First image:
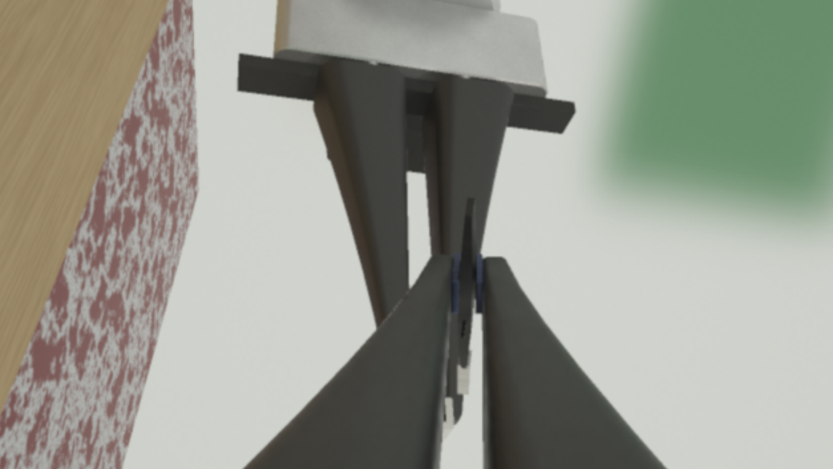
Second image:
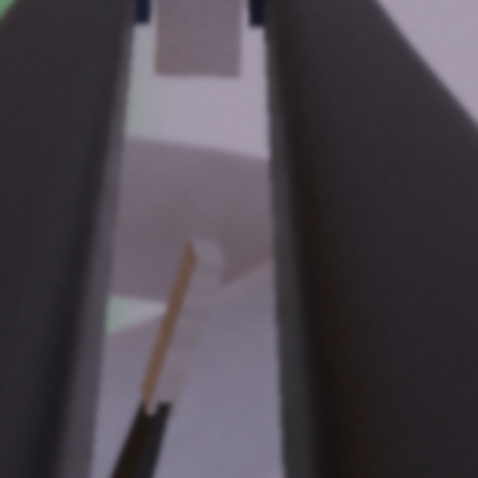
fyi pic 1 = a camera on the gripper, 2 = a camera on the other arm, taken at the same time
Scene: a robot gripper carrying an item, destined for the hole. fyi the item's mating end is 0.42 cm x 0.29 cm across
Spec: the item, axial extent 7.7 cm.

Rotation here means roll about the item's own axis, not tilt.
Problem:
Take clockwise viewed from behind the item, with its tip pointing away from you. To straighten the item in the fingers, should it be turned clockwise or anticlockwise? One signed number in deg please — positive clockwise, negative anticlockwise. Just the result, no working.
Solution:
-4.9

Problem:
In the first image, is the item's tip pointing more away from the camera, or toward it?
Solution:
away

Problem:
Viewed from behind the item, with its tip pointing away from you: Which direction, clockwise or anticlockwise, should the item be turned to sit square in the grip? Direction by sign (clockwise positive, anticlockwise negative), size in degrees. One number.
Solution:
-4.9

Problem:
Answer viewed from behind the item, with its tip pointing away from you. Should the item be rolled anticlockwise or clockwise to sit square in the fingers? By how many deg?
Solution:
4.9° anticlockwise
